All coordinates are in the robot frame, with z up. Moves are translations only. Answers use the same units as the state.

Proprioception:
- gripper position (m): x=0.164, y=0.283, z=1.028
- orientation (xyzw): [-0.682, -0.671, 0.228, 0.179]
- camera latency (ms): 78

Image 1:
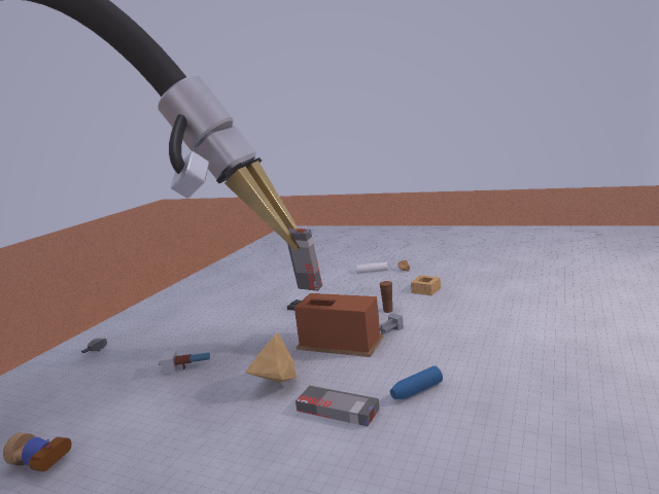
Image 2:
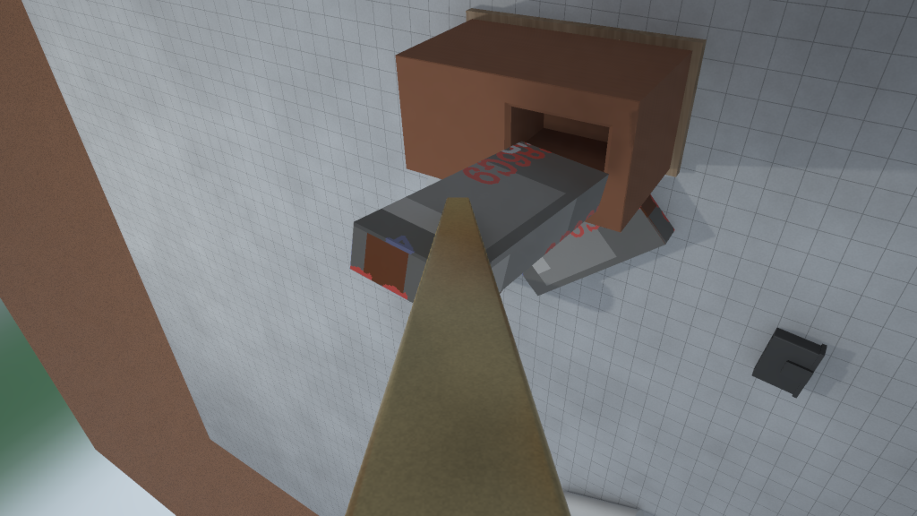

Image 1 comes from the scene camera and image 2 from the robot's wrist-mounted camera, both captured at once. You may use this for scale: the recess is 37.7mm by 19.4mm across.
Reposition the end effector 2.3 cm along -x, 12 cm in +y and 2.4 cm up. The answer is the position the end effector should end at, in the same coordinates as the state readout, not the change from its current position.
x=0.141, y=0.403, z=1.052
